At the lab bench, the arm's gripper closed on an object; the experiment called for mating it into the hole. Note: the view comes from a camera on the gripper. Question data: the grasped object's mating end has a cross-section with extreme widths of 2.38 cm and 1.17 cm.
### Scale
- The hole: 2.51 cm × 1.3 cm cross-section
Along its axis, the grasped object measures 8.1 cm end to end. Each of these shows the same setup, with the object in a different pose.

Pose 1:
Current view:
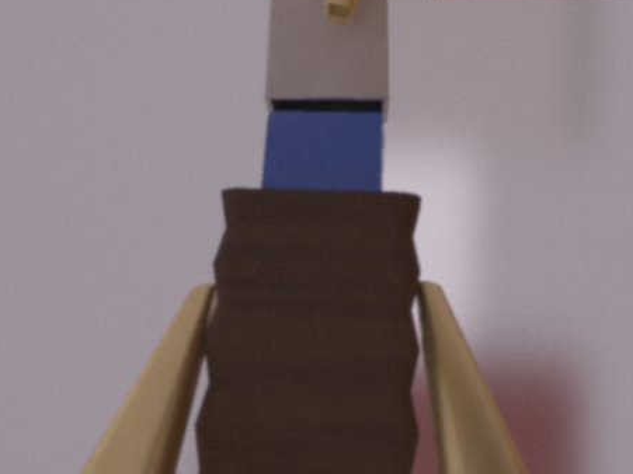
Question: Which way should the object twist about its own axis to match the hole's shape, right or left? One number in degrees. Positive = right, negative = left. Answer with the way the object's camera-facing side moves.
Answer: 3
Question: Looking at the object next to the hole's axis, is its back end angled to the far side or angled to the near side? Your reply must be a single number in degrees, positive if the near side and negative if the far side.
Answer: -2
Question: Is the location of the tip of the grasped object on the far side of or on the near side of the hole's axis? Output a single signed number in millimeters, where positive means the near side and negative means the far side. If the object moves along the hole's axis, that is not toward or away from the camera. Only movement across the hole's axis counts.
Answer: 8.7
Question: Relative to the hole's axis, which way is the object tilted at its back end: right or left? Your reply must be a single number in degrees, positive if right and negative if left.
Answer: -2
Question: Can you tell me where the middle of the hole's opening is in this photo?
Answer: [328, 110]
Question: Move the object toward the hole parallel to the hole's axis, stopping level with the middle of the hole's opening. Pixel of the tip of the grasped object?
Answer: [328, 95]
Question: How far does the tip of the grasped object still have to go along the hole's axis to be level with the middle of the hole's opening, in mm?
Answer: 6.2 mm

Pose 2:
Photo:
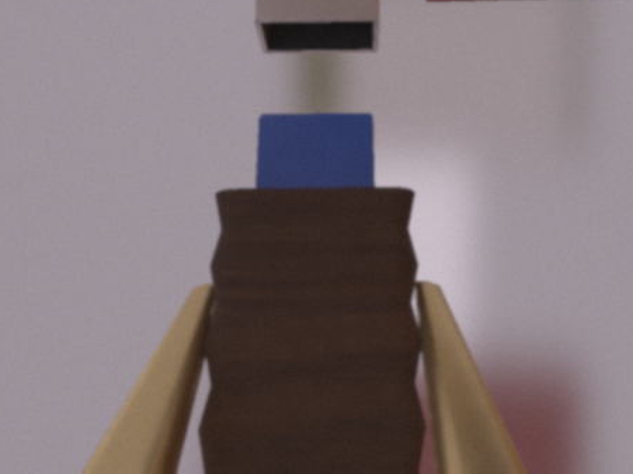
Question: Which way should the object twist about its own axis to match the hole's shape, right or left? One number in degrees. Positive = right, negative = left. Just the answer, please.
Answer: 0
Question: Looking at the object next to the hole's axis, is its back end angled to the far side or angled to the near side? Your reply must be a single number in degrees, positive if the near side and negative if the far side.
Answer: 0
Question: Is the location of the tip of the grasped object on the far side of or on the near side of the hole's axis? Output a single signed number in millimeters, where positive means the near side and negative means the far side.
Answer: 0.0
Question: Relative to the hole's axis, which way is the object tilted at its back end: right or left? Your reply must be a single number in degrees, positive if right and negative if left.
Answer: 0
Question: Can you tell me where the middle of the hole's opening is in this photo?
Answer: [318, 36]
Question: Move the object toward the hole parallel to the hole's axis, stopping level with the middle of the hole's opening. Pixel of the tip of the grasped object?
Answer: [318, 36]
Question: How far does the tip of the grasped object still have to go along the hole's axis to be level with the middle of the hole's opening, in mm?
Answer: 21.5 mm
